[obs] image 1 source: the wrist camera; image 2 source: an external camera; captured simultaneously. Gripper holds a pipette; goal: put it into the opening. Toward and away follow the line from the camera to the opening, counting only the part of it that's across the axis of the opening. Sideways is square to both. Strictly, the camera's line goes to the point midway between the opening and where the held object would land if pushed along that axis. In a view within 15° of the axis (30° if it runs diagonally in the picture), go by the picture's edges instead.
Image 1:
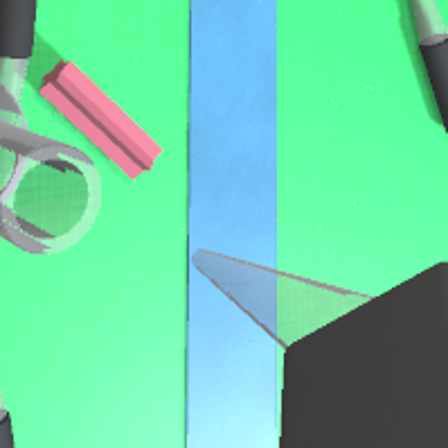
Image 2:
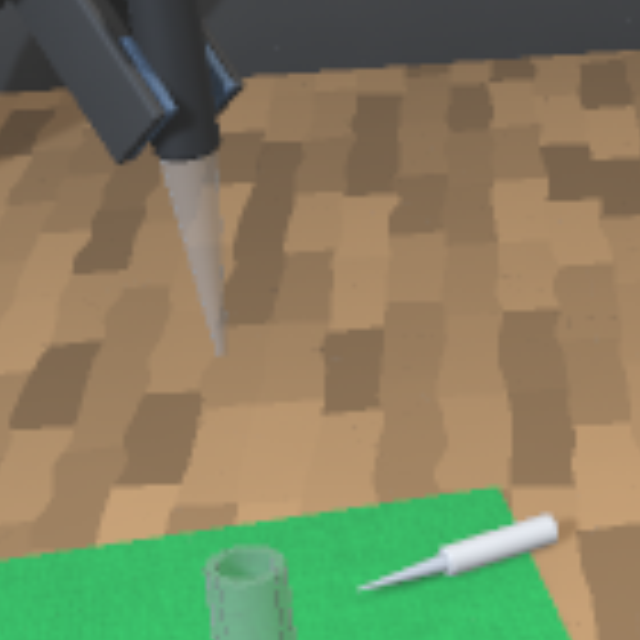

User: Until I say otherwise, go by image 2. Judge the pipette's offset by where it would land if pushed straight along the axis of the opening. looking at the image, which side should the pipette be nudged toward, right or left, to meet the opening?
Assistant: left
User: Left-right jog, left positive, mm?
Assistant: 0.7 mm
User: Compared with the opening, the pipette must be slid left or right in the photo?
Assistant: Left
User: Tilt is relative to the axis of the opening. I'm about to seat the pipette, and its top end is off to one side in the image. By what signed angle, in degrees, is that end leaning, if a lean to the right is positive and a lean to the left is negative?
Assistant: -2°
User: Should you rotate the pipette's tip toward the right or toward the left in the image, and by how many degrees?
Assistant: Toward the left, 2°
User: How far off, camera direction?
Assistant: 1.4 mm too close to the camera.
